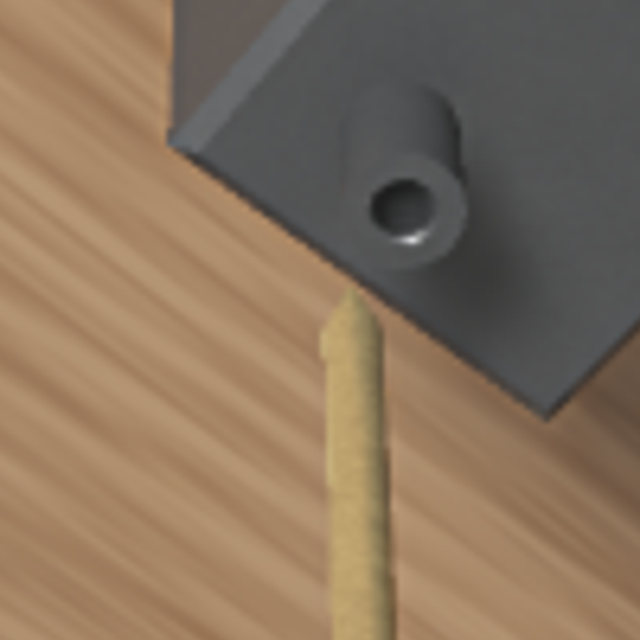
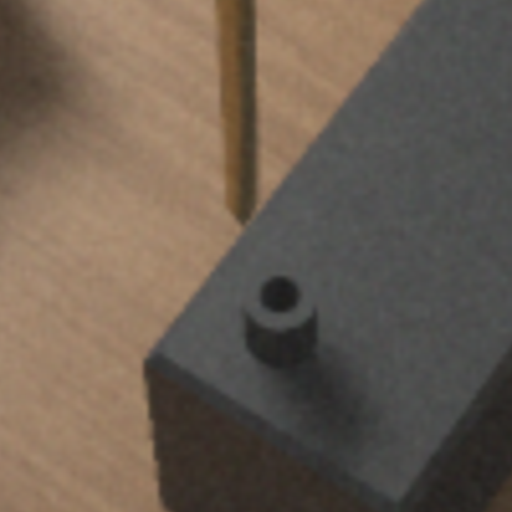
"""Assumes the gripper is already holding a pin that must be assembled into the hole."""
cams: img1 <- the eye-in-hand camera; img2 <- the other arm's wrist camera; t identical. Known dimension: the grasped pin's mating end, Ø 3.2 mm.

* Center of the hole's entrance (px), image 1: [403, 211]
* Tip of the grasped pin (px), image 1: [351, 289]
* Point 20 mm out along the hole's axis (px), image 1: [415, 395]
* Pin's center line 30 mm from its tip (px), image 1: [363, 607]
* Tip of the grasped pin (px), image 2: [243, 224]
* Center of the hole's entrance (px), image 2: [280, 295]
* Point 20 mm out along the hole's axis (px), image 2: [279, 199]
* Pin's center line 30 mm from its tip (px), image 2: [237, 58]
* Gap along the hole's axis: 12 mm
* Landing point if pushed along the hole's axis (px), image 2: [245, 281]
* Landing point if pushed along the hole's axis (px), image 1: [347, 183]
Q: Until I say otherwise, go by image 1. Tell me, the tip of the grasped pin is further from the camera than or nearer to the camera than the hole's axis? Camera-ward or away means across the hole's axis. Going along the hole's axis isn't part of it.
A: Nearer
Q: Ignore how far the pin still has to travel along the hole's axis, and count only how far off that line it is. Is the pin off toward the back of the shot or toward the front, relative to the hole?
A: Toward the front
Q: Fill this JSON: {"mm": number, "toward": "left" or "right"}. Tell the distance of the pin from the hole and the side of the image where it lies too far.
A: {"mm": 3, "toward": "left"}
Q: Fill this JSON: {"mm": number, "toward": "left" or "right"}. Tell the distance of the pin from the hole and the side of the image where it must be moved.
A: {"mm": 3, "toward": "right"}
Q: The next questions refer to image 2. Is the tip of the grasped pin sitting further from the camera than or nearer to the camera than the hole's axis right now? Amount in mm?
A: Further, 2 mm
